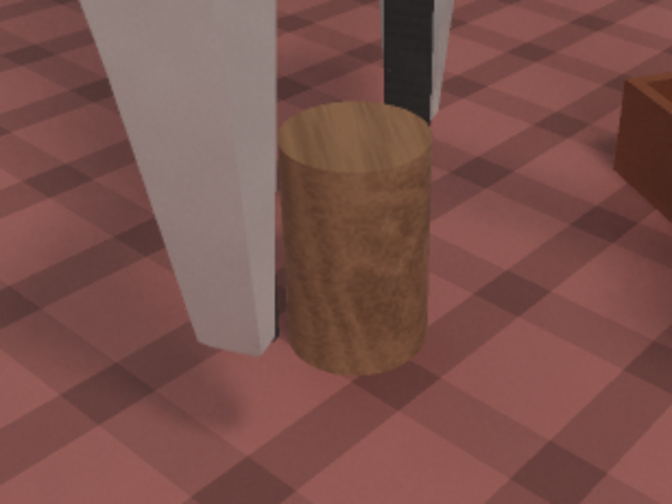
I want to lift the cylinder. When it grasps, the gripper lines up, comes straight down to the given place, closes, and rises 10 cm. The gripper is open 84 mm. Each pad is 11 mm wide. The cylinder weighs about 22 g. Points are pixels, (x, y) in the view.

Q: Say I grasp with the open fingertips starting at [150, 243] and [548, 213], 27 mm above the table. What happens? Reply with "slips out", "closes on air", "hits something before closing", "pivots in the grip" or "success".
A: success
